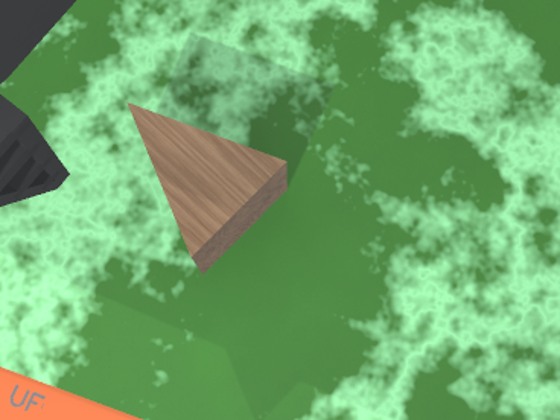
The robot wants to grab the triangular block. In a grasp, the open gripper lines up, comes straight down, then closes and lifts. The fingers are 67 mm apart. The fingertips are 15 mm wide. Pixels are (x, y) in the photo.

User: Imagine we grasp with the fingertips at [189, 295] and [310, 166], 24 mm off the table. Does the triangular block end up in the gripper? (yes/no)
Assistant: yes
